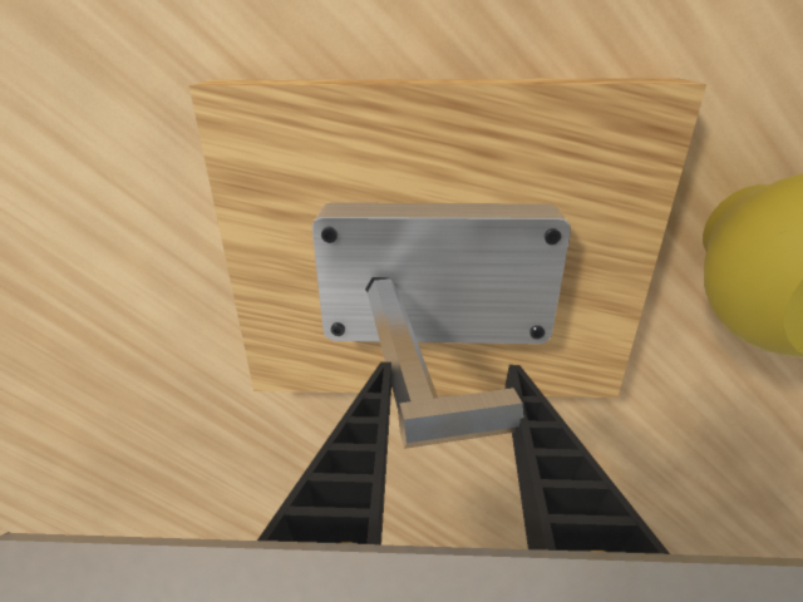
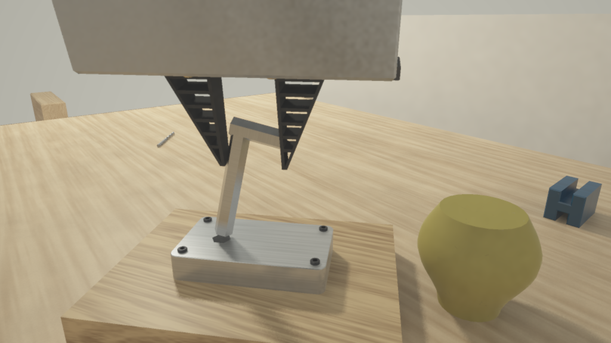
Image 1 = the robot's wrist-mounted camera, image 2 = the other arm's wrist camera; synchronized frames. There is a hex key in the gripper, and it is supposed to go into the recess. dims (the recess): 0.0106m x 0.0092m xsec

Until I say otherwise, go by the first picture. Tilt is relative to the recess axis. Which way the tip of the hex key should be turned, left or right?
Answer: It should be turned to the right.
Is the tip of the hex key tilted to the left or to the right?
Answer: The tip is tilted to the left.
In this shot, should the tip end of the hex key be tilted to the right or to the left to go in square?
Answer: It should be tilted to the right.
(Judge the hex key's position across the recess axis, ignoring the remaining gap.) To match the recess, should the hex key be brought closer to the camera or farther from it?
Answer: Farther
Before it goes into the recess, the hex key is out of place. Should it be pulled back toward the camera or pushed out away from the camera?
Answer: Pushed out
